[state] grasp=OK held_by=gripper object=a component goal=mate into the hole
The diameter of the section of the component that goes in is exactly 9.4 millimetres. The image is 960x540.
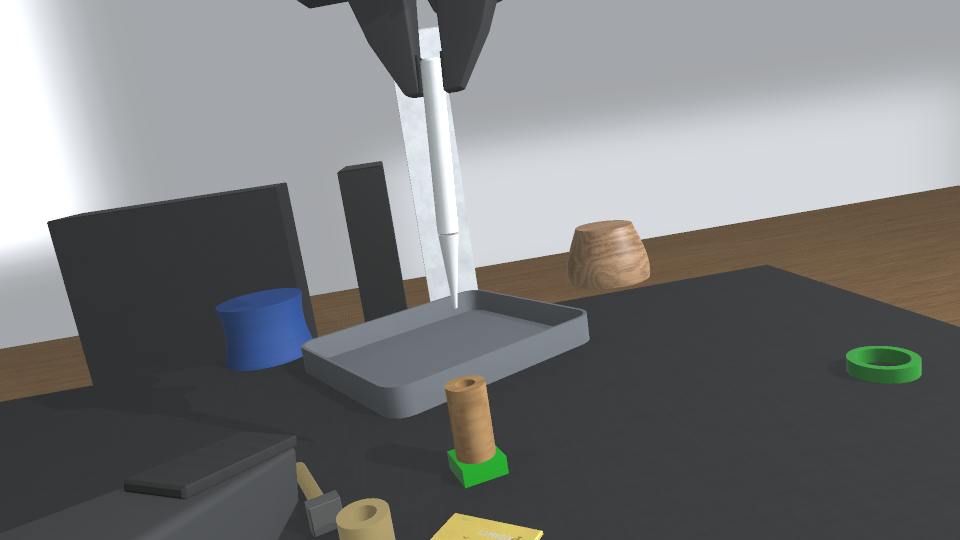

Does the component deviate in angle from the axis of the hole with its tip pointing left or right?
Left
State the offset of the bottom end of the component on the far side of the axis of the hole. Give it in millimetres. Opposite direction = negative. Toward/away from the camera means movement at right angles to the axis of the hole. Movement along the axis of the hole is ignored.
-3.0
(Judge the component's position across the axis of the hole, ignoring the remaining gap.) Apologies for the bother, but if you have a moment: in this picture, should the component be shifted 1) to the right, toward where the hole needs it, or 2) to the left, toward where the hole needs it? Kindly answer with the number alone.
2
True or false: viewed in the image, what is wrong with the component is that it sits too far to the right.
True
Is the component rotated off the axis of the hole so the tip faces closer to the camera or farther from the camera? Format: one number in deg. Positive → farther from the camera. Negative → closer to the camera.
1
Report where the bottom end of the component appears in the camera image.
(455, 307)
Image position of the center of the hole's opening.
(464, 383)
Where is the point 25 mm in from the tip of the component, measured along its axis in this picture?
(450, 256)
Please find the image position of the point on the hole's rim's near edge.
(465, 387)
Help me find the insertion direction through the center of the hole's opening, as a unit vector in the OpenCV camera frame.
[0.14, 0.97, 0.21]
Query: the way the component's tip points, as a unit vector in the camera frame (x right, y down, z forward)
[0.09, 0.97, 0.22]
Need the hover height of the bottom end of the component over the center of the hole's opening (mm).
39.4
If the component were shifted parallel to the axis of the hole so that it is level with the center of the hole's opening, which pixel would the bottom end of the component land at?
(467, 385)
